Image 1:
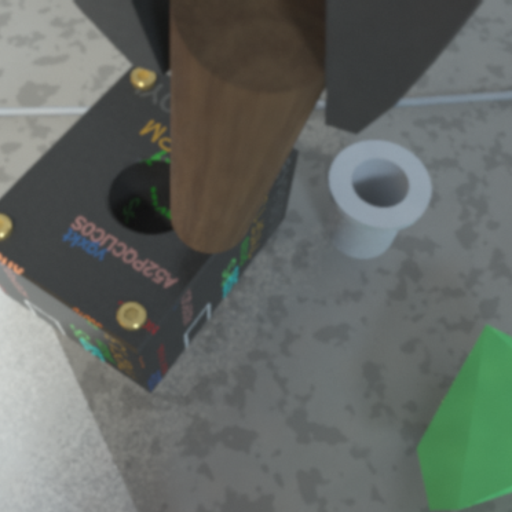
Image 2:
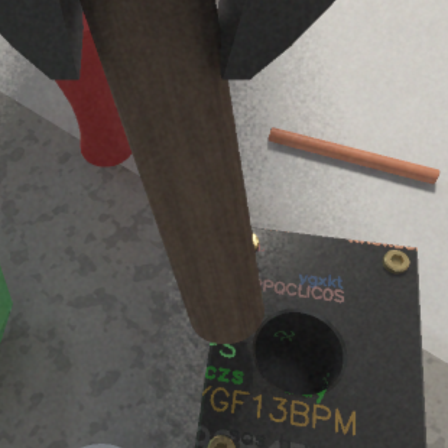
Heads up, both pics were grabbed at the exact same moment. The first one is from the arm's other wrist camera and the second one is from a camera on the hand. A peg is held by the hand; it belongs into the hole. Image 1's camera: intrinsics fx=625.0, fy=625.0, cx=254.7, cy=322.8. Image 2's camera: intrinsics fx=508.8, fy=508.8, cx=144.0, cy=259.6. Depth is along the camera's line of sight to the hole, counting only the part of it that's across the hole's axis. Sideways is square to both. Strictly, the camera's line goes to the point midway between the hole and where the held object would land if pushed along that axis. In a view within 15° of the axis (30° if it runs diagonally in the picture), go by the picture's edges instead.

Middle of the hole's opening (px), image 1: (152, 194)
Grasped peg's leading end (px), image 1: (211, 213)
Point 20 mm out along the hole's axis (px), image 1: (143, 134)
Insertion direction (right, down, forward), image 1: [-0.07, 0.37, 0.93]
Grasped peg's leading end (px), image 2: (226, 312)
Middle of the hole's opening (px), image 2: (299, 351)
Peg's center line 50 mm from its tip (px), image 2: (174, 106)
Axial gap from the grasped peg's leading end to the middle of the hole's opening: 11.0 mm
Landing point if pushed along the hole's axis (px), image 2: (223, 330)
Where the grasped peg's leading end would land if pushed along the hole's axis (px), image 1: (211, 241)
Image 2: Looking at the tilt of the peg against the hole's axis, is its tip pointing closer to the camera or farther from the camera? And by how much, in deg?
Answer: Closer, 9 degrees
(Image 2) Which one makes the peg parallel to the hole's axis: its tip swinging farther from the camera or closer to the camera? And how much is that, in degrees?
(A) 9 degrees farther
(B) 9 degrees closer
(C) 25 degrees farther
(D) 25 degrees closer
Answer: A
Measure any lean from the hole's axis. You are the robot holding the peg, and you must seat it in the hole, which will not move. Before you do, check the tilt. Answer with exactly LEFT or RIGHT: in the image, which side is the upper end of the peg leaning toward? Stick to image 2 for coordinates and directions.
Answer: LEFT
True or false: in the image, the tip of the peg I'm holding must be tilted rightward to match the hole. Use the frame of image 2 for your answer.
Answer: False
